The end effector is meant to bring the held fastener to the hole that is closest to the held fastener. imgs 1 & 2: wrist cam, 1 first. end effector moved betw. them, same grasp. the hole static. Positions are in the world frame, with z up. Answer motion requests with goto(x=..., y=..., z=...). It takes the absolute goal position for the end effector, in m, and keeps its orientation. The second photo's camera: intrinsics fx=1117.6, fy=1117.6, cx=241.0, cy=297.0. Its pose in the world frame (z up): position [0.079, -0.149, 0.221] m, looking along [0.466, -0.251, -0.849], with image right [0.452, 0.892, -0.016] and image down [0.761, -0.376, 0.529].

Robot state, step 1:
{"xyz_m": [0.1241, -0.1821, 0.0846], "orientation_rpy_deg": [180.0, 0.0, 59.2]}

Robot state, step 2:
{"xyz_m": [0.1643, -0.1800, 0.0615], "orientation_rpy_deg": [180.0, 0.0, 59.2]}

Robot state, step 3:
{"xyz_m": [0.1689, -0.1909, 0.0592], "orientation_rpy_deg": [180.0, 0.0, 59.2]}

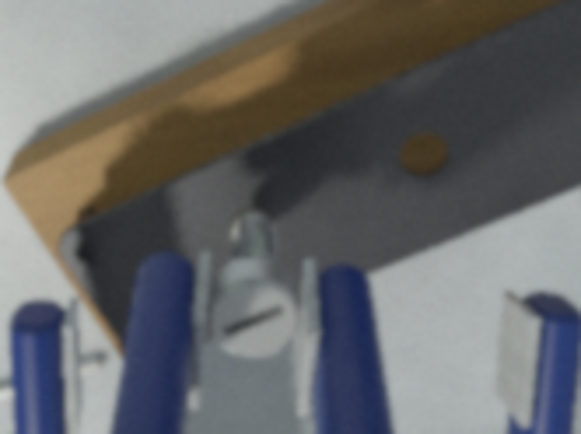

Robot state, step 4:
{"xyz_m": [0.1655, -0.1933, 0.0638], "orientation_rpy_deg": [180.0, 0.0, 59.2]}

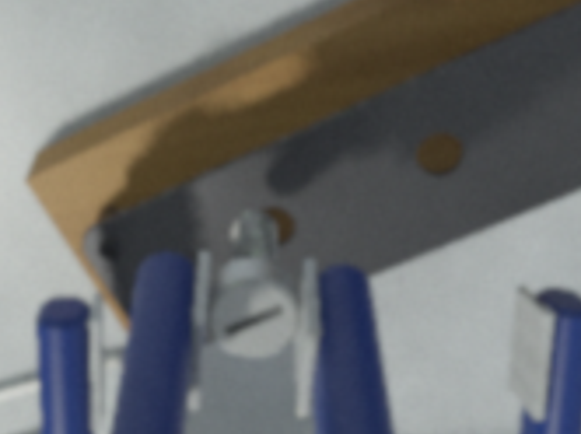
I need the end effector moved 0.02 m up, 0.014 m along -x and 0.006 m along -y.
goto(x=0.1515, y=-0.1993, z=0.0838)
